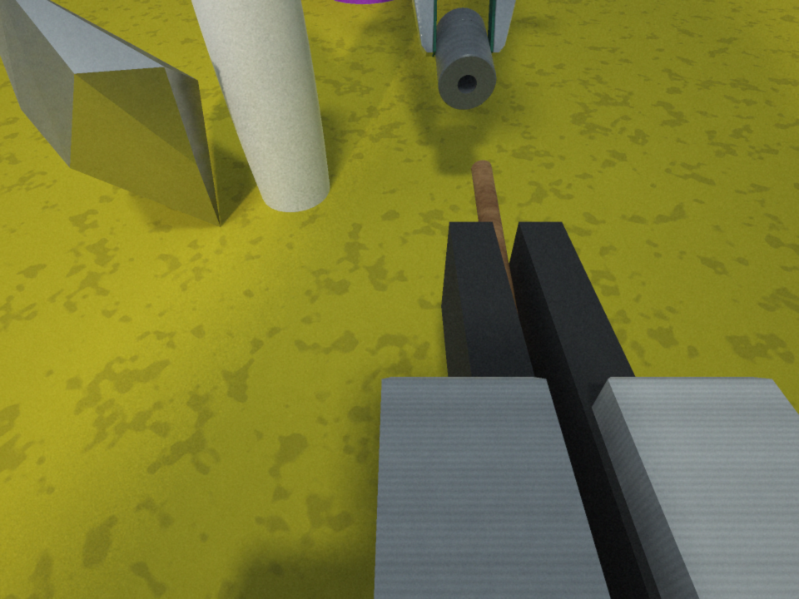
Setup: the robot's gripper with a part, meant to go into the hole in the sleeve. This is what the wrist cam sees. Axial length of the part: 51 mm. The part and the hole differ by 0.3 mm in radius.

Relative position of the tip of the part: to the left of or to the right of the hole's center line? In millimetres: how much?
0.2 mm right
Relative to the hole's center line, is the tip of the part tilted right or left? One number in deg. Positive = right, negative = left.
0
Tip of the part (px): (481, 168)
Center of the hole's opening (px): (467, 84)
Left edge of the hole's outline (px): (457, 86)
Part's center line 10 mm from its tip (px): (486, 197)
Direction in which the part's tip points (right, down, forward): [0.00, -0.83, 0.55]
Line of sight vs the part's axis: 41°
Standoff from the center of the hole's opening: 35.7 mm
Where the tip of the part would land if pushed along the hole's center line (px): (468, 84)
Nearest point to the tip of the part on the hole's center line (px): (480, 168)
